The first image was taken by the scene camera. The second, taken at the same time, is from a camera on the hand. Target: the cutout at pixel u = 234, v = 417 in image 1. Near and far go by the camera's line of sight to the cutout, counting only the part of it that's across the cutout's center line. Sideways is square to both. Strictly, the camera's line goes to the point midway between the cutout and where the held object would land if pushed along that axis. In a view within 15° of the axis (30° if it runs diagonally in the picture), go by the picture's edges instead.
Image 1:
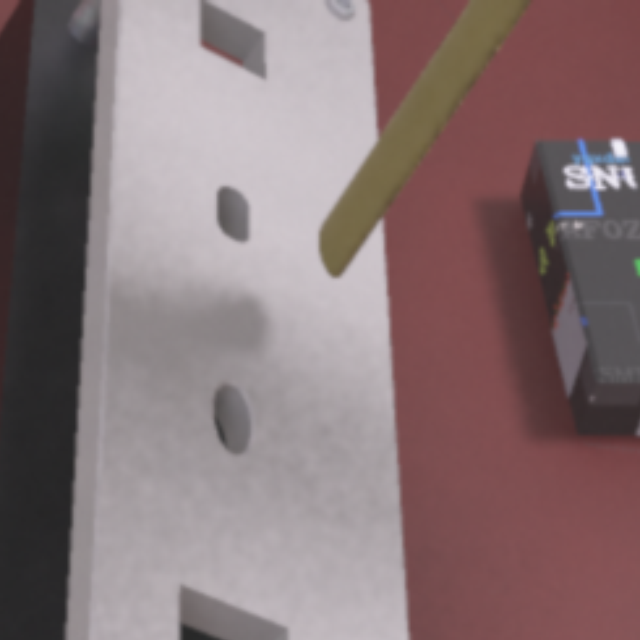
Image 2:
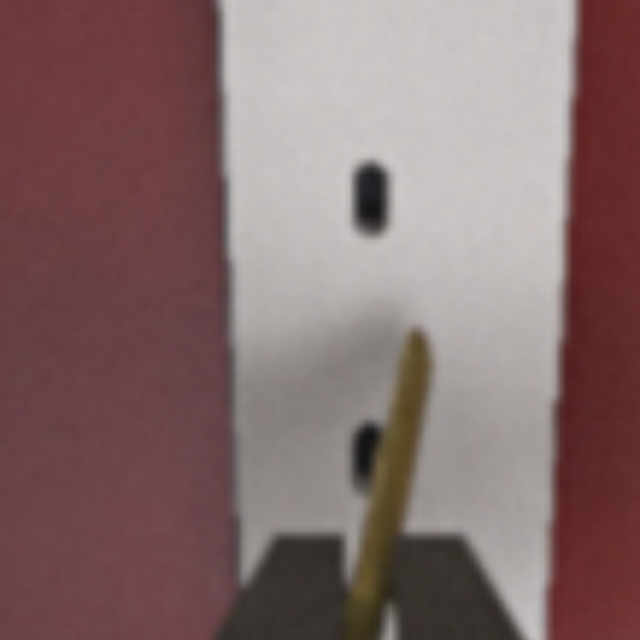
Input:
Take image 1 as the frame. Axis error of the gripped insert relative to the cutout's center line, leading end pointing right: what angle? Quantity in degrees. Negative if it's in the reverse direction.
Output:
6
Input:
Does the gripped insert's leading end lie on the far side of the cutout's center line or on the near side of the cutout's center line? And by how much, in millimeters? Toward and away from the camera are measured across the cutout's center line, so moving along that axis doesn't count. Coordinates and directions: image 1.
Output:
Far side, 17.9 mm
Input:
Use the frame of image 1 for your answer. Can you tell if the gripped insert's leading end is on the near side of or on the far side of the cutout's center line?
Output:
Far side
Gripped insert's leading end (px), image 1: (331, 251)
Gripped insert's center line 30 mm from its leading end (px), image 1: (479, 32)
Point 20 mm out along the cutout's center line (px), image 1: (343, 294)
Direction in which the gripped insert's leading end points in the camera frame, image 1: [-0.38, 0.52, 0.77]
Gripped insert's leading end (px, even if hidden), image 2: (417, 364)
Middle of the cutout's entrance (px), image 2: (370, 461)
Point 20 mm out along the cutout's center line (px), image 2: (372, 543)
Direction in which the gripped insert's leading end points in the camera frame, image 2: [0.10, -0.42, 0.90]
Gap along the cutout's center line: 11.7 mm
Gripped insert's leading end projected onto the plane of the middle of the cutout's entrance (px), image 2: (413, 324)
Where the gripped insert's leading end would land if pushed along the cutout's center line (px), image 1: (270, 320)
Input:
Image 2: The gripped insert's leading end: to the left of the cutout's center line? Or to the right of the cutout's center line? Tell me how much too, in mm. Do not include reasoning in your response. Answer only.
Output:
Right, 5.9 mm
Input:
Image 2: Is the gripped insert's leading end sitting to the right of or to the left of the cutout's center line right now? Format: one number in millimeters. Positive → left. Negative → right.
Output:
-5.9
